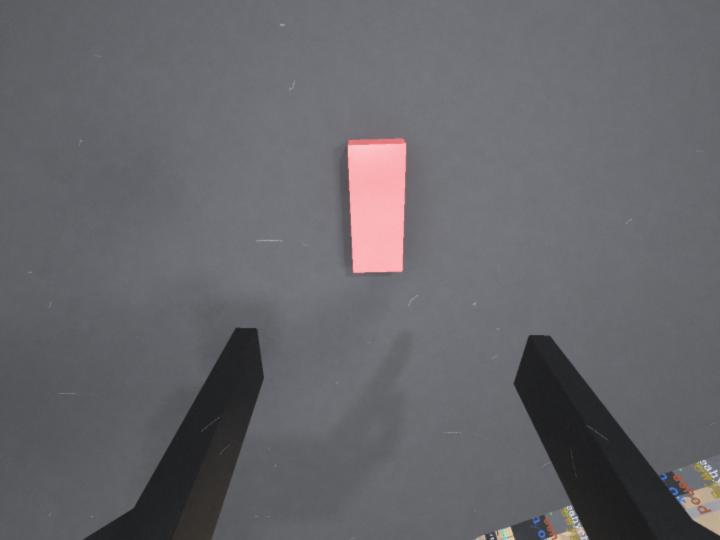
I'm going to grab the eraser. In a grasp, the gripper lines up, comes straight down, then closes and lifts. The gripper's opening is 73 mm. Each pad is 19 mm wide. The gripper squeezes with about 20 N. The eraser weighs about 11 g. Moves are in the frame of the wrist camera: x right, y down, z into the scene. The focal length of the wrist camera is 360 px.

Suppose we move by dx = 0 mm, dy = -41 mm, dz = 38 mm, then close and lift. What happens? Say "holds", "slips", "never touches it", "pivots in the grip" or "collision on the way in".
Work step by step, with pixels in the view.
Open fingertips: (288, 224) and (476, 229)
Their height above the table: 19 mm
Way in: clear.
Between the pads: nothing. They close 7 mm short of it.
Answer: never touches it
